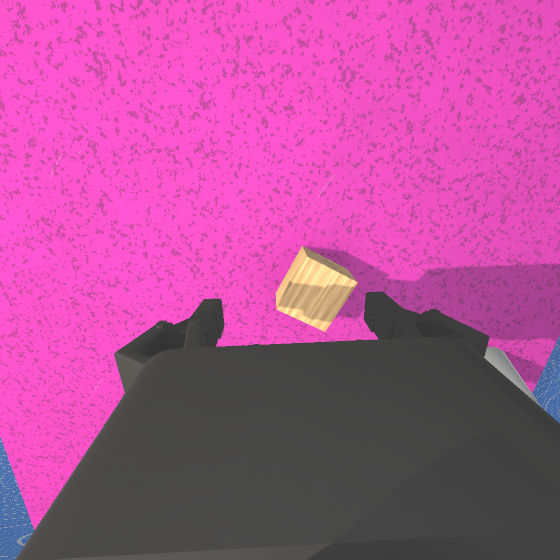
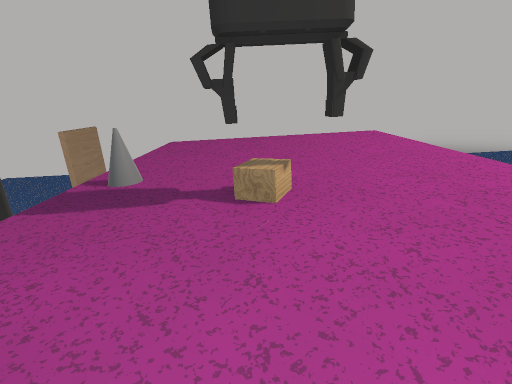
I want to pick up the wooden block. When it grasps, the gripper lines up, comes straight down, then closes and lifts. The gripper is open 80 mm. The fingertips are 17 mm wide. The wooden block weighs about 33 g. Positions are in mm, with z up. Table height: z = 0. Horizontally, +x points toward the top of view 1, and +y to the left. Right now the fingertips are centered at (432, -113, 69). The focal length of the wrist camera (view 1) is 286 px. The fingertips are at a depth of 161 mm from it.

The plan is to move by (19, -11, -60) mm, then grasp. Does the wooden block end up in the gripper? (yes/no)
no
